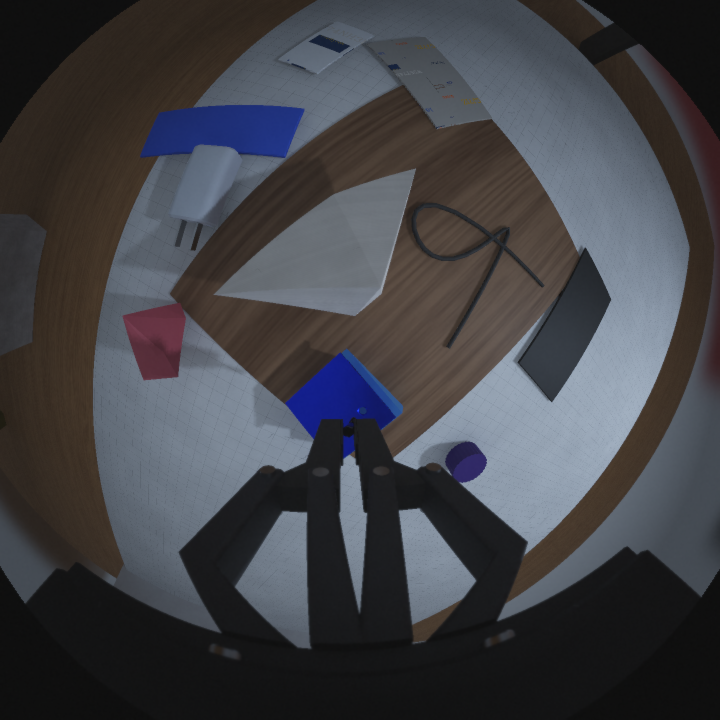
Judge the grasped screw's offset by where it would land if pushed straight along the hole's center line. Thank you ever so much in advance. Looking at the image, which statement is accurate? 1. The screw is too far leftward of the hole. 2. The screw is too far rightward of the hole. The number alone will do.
1
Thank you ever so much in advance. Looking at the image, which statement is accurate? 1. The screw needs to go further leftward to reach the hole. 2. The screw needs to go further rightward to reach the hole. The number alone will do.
2
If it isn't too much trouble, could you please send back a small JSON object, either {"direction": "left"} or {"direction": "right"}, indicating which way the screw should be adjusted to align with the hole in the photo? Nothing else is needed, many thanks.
{"direction": "right"}
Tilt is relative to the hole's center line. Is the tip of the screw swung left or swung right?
It's swung left.
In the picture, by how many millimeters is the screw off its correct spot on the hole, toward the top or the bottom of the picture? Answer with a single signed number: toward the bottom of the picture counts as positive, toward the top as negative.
+1.8 mm
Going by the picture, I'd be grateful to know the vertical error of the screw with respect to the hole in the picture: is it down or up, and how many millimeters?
Down, 1.8 mm
